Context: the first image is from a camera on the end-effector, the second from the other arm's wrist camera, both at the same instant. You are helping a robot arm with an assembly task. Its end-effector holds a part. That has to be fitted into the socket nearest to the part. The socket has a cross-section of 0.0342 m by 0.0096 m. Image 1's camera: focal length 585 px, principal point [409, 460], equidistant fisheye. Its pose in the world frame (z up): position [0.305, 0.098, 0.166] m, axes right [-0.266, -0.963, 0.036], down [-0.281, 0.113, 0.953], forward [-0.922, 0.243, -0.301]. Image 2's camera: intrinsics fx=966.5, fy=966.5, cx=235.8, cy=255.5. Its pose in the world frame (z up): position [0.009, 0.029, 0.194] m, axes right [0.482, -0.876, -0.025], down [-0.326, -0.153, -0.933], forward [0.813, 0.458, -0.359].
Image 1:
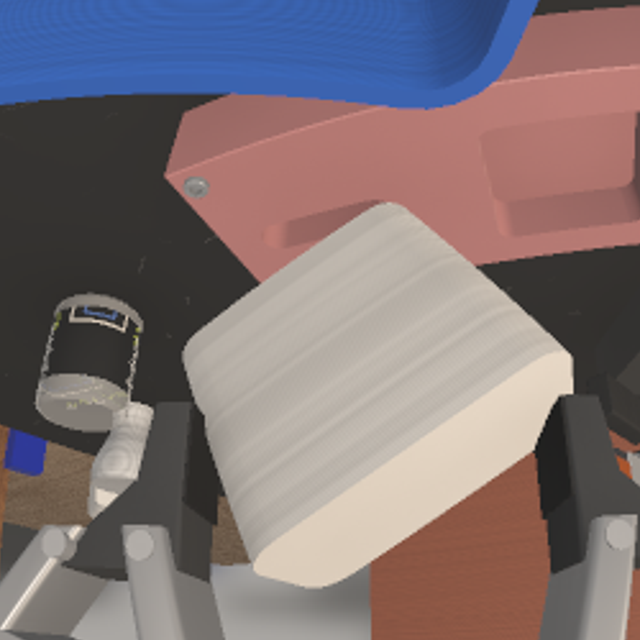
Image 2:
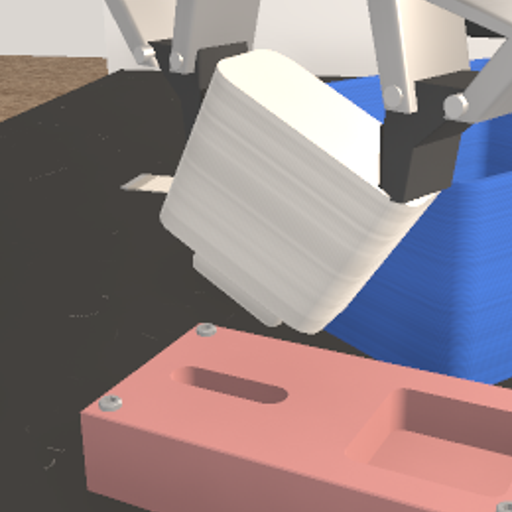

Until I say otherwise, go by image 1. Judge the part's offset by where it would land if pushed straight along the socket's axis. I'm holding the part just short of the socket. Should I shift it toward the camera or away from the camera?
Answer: I should shift it away from the camera.
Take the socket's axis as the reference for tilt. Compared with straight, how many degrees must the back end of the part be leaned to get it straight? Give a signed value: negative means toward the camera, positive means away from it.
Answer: +15°
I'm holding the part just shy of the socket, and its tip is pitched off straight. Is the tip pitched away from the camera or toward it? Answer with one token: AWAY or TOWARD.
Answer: AWAY
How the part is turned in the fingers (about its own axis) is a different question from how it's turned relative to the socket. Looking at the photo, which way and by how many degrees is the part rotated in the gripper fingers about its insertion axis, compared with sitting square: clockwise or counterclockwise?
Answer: counterclockwise, 20°
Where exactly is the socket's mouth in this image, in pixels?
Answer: [325, 224]
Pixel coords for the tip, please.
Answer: [288, 274]
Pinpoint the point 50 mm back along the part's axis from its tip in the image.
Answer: [408, 455]
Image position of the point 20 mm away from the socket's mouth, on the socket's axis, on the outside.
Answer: [322, 291]
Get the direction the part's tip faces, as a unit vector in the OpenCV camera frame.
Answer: [-0.51, -0.77, 0.40]
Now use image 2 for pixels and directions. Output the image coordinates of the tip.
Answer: [234, 293]
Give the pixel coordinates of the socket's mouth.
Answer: [228, 384]
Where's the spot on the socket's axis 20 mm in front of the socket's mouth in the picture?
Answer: [225, 315]
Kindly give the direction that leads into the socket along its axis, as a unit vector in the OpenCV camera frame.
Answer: [0.03, 0.93, 0.36]
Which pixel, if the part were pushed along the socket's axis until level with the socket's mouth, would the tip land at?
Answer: [236, 365]
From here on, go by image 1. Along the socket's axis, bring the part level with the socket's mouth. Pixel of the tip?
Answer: [295, 201]
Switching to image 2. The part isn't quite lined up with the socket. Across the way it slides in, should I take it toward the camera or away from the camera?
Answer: toward
